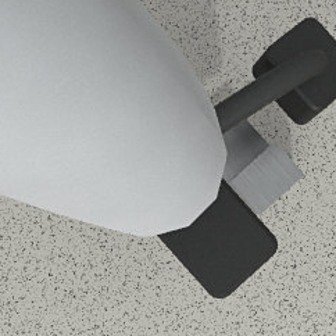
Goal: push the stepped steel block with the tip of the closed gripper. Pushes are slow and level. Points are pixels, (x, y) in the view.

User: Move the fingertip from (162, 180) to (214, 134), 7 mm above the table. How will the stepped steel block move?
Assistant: It slides, and turns clockwise by about 30° (seen from above).
